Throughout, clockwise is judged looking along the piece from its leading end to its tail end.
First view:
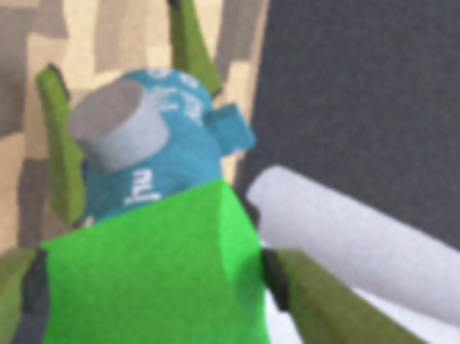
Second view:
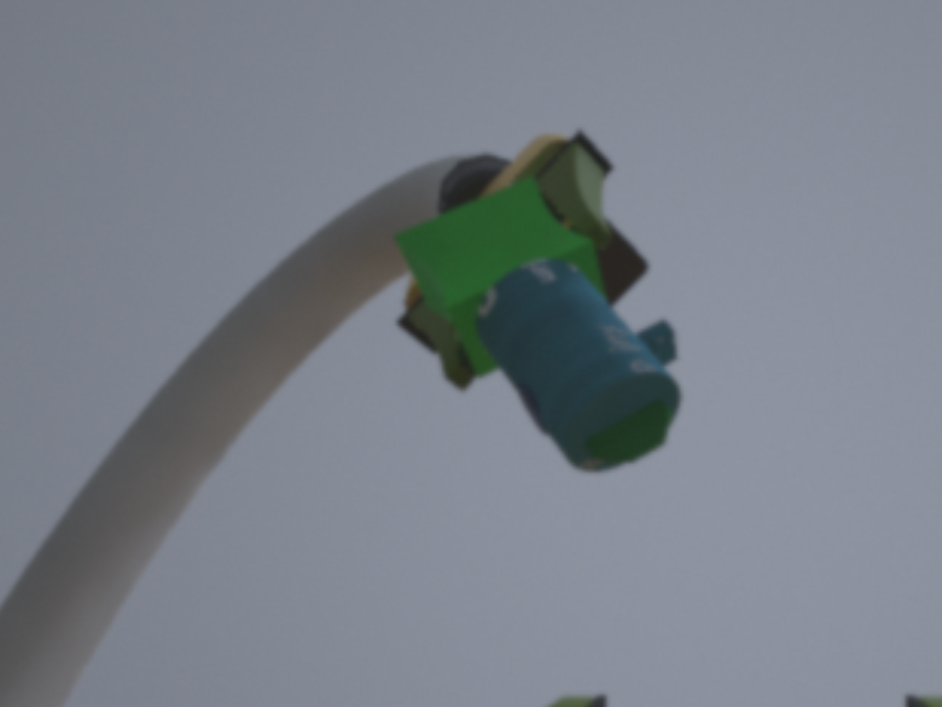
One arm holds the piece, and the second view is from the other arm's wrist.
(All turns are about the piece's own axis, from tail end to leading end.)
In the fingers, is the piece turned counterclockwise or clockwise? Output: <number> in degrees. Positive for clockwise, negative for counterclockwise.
26

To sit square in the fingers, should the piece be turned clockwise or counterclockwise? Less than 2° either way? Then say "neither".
counterclockwise
